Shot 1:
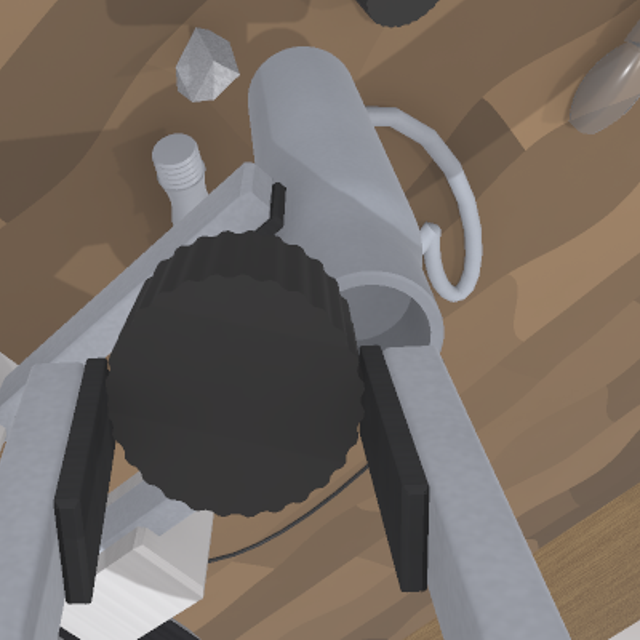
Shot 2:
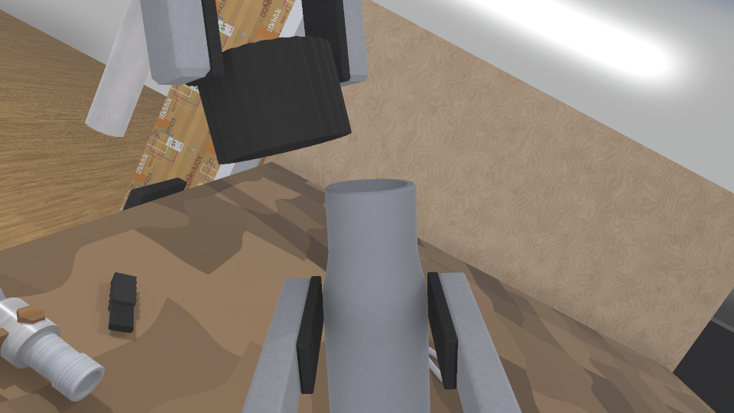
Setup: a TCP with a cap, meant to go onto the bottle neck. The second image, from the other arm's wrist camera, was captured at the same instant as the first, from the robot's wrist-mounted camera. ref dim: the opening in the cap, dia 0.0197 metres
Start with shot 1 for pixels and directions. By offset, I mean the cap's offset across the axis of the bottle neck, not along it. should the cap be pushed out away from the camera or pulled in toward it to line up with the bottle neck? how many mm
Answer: pushed out away from the camera, 7.9 mm
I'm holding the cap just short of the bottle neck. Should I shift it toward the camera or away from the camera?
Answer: I should shift it away from the camera.
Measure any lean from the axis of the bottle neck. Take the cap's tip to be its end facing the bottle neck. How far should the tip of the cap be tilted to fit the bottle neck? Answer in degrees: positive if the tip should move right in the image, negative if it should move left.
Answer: -3°
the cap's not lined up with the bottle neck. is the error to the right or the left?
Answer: to the left
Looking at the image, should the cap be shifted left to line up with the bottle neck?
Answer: No
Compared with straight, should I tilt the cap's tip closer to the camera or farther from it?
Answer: Closer to the camera.
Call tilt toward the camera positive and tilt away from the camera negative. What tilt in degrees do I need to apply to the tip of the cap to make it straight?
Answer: +12°
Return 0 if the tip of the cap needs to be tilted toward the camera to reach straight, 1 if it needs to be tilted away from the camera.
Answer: 0
